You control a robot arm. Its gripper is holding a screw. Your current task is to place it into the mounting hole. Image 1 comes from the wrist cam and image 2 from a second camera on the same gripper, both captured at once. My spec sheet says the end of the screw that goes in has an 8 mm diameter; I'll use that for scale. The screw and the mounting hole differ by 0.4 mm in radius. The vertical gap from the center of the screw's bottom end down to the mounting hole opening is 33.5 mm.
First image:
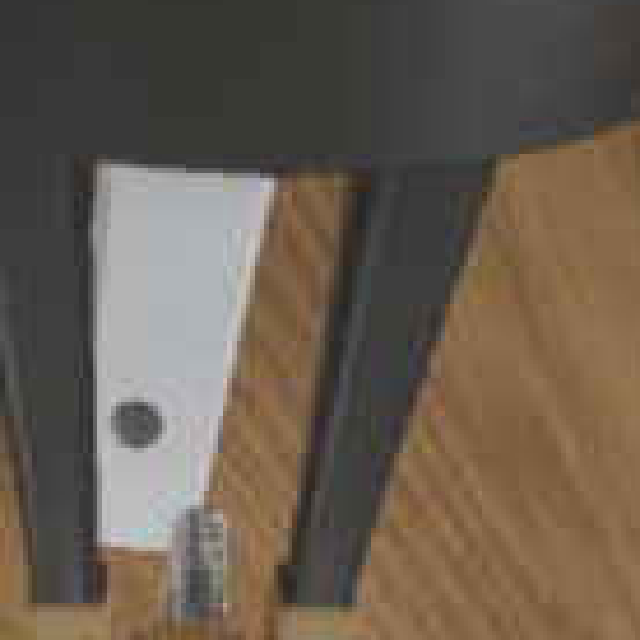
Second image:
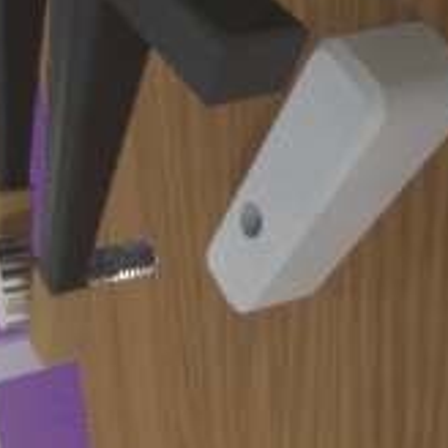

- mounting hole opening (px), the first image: (136, 425)
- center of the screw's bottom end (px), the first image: (199, 528)
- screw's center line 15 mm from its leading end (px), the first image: (193, 606)
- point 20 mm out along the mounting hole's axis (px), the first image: (133, 507)
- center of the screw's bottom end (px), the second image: (150, 255)
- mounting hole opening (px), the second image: (250, 220)
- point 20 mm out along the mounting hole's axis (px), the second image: (177, 238)
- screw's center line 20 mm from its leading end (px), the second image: (62, 272)
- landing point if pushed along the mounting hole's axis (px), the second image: (283, 222)
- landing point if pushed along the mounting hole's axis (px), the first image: (197, 383)
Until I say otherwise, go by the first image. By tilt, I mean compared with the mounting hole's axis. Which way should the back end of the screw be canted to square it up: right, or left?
It should be canted right.
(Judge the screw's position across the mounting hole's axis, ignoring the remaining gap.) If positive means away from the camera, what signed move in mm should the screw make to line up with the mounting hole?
+7.3 mm
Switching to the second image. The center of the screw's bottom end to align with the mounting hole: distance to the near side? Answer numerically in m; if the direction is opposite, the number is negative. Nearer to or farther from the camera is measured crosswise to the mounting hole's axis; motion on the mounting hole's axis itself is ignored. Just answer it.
-0.0118
